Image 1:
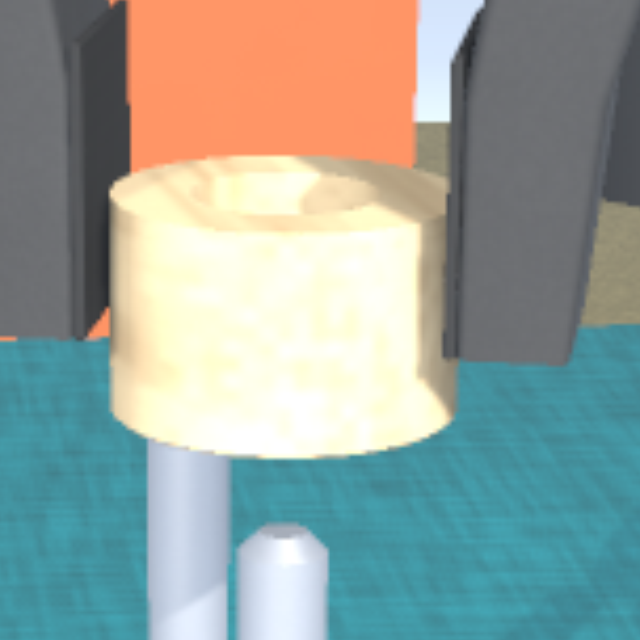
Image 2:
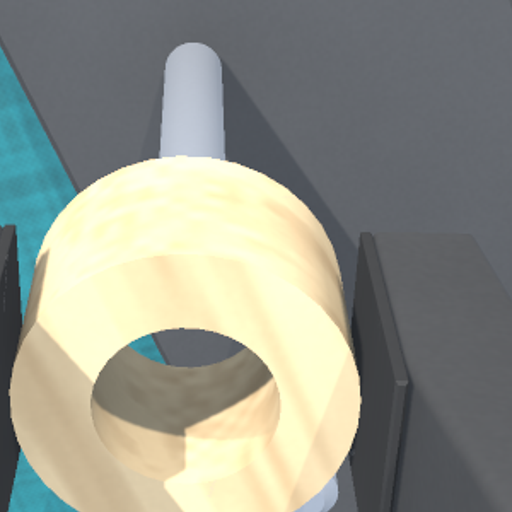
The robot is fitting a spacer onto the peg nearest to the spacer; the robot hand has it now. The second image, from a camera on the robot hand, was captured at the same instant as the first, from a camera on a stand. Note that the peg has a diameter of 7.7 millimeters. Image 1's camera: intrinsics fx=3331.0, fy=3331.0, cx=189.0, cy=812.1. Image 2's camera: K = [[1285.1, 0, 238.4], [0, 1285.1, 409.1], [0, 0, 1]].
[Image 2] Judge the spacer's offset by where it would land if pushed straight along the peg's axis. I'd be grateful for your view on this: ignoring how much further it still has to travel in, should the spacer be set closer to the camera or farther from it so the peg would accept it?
farther
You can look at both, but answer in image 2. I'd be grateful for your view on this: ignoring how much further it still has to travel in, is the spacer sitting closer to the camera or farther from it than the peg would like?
closer
